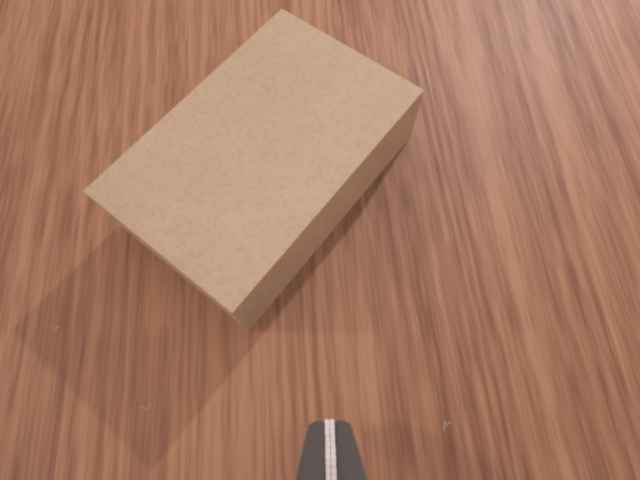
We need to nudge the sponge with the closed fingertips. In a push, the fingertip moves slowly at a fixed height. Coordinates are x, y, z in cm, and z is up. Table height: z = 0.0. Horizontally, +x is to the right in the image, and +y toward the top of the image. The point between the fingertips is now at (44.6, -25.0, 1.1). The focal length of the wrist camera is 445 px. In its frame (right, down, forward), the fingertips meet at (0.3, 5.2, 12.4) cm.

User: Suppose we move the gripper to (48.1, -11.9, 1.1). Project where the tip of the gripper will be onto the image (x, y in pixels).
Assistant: (418, 60)

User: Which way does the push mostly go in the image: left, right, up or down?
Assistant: up

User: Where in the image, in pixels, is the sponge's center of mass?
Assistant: (266, 160)

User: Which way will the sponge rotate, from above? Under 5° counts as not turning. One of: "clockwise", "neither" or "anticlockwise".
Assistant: anticlockwise

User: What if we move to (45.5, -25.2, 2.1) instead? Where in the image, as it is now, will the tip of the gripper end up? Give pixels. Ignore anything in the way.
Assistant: (363, 435)

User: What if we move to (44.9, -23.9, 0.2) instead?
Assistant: (340, 387)
